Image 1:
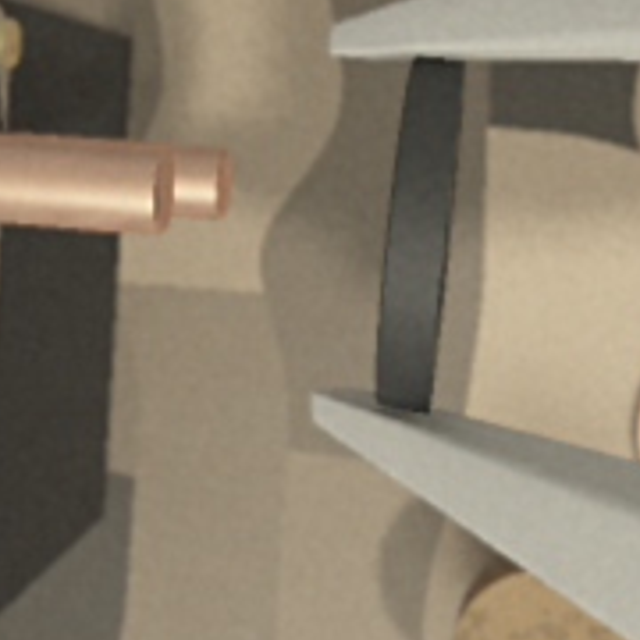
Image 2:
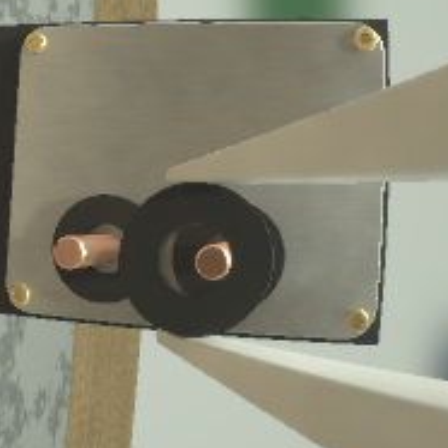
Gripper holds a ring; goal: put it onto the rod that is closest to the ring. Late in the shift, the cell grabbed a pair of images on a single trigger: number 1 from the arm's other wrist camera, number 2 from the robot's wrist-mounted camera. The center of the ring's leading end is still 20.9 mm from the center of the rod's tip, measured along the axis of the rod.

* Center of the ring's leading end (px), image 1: [396, 227]
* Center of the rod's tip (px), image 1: [167, 191]
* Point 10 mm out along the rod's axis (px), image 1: [275, 200]
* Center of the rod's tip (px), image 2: [212, 262]
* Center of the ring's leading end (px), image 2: [197, 259]
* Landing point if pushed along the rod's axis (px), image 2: [211, 255]
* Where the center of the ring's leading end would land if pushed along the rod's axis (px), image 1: [167, 208]
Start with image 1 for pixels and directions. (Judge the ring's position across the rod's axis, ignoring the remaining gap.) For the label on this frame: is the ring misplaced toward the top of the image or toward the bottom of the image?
Bottom
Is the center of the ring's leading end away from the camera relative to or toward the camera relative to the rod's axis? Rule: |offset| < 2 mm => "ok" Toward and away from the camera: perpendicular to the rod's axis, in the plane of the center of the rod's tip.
ok
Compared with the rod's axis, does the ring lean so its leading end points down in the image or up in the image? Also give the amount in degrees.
Up, 3°
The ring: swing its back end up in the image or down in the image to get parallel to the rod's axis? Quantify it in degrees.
Up, 3°
